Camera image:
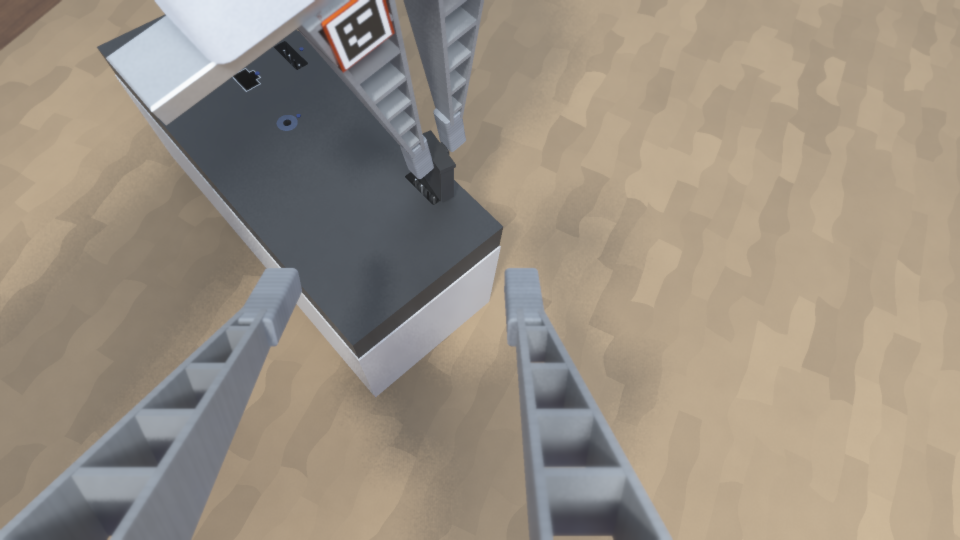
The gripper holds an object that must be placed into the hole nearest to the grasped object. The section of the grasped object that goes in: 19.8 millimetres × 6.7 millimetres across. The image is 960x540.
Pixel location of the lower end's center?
(437, 184)

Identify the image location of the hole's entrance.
(424, 186)

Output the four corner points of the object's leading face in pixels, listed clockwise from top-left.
(420, 172), (433, 166), (454, 196), (441, 202)

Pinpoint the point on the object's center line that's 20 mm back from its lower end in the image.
(435, 153)

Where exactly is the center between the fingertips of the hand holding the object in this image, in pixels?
(437, 154)

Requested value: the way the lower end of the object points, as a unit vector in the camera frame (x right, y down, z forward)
[-0.03, 0.50, 0.86]

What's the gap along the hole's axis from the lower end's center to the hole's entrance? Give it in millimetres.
1.0 mm

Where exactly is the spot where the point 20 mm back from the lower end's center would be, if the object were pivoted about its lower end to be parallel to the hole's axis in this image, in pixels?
(437, 156)

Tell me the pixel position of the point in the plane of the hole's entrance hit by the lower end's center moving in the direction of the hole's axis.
(437, 185)

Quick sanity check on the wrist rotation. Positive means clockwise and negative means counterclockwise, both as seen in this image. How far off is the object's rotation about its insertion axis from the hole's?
12.6°

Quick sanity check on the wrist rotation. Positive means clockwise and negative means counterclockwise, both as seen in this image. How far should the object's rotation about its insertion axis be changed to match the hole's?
-12.6°

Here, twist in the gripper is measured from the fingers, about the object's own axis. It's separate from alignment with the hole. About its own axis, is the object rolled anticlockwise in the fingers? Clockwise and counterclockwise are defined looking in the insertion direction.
No

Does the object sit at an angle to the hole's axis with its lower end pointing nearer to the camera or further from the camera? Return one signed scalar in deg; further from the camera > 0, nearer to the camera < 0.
-4.9

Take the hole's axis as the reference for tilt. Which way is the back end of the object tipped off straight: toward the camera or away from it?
The back end is tipped away from the camera.

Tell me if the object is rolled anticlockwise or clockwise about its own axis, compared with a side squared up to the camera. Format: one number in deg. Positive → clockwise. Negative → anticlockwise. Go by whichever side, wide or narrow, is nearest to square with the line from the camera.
-25.8

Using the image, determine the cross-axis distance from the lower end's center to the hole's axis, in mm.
5.6 mm
